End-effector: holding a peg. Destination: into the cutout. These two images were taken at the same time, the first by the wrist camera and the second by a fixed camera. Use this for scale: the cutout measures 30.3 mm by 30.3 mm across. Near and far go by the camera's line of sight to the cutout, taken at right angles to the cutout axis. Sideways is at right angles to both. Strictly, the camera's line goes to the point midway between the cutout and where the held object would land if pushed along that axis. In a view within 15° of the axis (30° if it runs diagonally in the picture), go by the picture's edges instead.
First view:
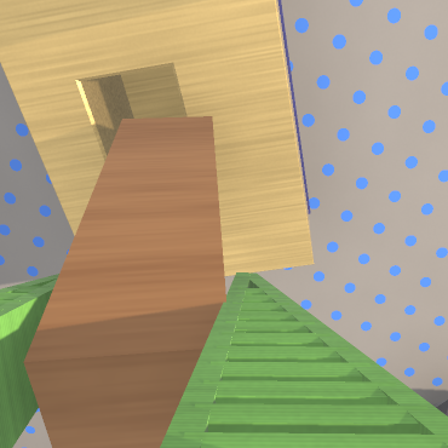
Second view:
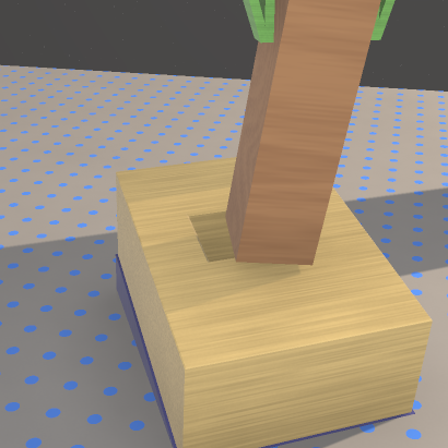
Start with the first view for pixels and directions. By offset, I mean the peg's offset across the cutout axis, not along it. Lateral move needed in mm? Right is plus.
-15 mm
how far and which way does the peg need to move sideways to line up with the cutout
15 mm left
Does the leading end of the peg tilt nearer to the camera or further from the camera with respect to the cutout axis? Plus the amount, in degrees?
5 degrees further
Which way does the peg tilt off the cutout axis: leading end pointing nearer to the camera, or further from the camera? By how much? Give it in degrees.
5 degrees further
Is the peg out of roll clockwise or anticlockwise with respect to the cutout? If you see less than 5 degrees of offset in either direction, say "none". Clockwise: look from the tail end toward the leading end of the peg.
clockwise
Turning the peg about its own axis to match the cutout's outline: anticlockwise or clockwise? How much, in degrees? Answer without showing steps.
9 degrees anticlockwise
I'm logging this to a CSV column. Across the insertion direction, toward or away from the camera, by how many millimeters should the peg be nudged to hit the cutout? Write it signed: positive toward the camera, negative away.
5
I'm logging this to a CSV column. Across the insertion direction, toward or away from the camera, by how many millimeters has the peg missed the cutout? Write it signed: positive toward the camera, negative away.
-5
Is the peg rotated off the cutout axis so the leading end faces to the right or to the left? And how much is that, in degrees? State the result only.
5 degrees left
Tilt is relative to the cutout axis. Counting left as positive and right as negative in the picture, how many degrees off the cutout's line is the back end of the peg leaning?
-5°
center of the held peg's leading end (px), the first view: (172, 160)
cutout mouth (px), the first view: (139, 121)
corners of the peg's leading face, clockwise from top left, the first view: (122, 118), (212, 116), (217, 198), (134, 201)
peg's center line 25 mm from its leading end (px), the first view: (169, 189)
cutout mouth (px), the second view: (235, 230)
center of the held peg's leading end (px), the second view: (267, 240)
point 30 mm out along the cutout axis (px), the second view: (239, 166)
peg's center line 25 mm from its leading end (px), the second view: (279, 184)
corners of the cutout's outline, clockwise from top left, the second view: (188, 214), (259, 204), (285, 248), (209, 260)
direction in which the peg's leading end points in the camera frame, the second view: [-0.16, 0.87, 0.47]
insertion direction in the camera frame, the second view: [-0.05, 0.86, 0.51]
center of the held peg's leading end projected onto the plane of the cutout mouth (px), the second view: (266, 248)
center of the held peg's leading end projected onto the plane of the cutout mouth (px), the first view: (174, 156)
